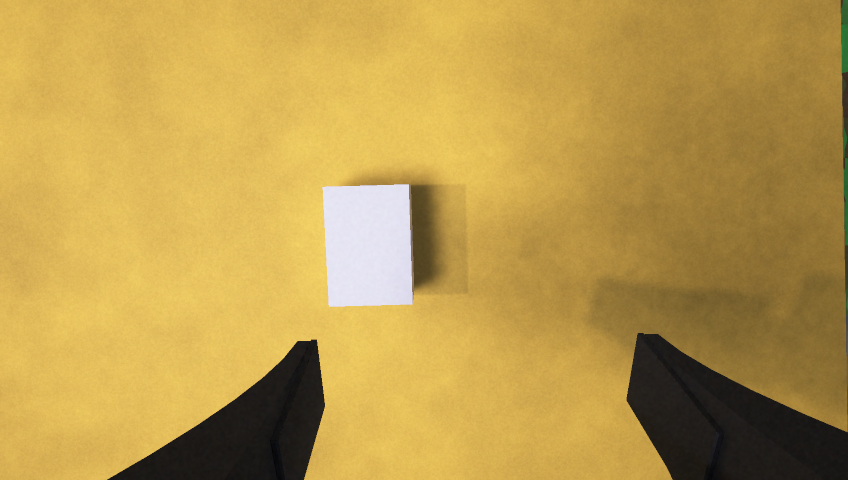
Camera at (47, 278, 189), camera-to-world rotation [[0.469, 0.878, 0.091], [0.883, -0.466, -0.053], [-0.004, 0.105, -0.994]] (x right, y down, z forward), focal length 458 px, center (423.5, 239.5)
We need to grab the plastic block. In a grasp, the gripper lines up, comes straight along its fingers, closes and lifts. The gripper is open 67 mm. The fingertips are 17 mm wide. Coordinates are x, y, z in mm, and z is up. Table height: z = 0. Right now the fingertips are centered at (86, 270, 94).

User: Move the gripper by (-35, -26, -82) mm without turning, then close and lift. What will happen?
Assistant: It's held firmly, and lifts cleanly.

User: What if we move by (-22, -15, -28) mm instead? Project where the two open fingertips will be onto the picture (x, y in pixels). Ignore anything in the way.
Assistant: (259, 290) and (504, 285)

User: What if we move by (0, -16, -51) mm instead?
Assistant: (314, 334) and (517, 330)

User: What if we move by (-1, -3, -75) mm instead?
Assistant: (357, 297) and (534, 294)

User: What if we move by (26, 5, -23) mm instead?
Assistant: (404, 413) and (651, 408)
